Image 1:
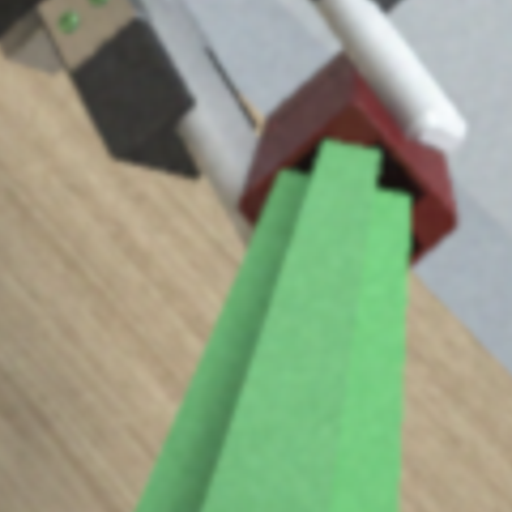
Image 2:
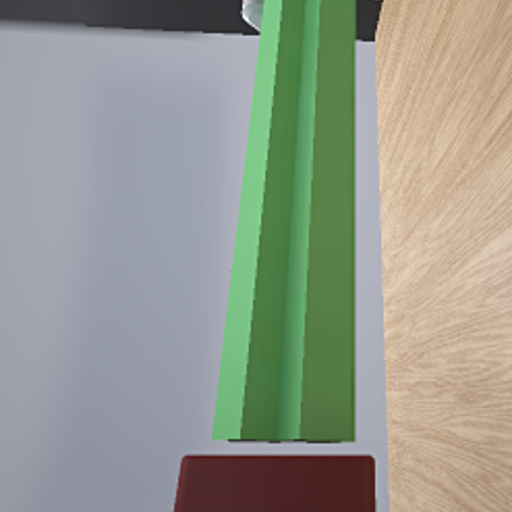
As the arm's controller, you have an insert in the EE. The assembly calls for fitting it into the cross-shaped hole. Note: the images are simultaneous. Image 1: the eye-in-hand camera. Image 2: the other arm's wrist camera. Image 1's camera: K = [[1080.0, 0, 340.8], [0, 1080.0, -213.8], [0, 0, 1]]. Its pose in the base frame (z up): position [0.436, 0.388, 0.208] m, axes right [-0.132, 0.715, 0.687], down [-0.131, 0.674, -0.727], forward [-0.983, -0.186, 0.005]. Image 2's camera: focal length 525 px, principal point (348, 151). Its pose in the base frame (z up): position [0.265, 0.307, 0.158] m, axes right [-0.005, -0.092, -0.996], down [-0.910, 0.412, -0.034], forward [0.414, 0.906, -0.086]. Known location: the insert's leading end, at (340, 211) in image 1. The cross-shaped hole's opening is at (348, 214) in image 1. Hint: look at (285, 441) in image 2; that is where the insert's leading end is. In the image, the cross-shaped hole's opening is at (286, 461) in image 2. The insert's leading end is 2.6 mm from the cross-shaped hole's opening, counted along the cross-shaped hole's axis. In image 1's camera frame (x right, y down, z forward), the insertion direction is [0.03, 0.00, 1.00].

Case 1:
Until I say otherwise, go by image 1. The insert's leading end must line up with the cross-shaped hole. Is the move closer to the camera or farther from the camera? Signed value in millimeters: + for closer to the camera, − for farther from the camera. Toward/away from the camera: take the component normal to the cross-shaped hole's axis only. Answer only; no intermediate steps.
-1.4
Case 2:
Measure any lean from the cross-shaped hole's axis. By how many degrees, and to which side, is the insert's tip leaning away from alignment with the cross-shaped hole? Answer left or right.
3 degrees, right
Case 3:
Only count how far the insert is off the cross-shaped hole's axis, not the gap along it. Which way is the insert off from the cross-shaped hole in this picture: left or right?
left
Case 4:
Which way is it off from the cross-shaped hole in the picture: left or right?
Left
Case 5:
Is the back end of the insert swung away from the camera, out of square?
No
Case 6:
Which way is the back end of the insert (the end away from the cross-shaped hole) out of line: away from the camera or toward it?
Toward it
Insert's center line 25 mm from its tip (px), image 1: (326, 274)
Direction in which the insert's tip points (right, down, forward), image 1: [0.08, 0.05, 1.00]
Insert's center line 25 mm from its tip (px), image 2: (294, 283)
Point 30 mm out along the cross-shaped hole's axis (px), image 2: (296, 276)
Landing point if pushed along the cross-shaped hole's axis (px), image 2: (284, 460)
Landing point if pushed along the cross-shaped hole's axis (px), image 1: (341, 205)
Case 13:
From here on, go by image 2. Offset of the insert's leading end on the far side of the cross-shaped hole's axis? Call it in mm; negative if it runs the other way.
-1.8
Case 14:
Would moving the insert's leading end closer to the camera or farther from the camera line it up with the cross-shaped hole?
Farther
